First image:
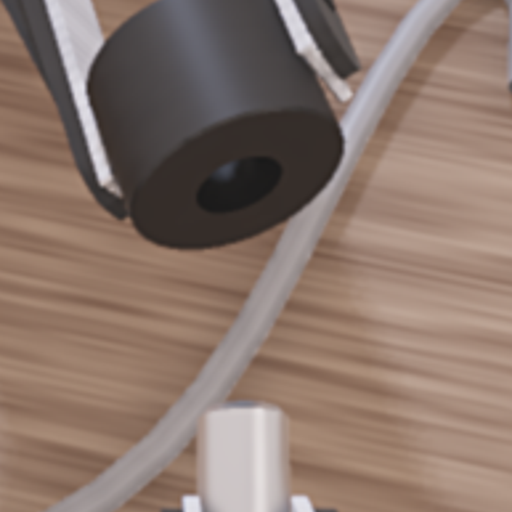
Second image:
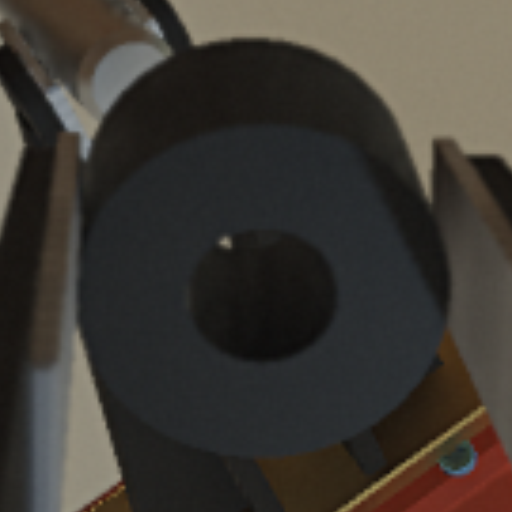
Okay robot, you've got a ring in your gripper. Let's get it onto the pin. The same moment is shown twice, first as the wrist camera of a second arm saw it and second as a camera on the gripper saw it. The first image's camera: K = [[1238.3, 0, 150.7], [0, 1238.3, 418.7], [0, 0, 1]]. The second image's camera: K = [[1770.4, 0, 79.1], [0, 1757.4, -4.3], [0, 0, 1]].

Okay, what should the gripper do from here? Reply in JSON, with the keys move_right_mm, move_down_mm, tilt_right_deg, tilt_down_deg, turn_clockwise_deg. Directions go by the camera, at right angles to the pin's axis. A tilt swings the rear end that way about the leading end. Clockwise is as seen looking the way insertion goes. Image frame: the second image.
{"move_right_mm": 0.1, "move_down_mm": 0.3, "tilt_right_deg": 20, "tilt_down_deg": 0, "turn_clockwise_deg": 0}
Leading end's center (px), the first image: (239, 185)
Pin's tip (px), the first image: (242, 409)
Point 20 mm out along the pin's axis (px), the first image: (239, 211)
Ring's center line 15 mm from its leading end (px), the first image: (191, 69)
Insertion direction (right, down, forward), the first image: [0.00, 0.97, -0.23]
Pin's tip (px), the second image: (131, 81)
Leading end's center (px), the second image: (246, 189)
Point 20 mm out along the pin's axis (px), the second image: (230, 176)
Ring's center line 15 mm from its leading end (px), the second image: (262, 292)
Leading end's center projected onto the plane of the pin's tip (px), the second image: (130, 78)
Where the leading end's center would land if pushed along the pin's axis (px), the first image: (243, 410)

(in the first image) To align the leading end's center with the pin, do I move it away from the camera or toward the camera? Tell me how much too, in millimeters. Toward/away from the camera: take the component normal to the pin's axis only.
0 mm
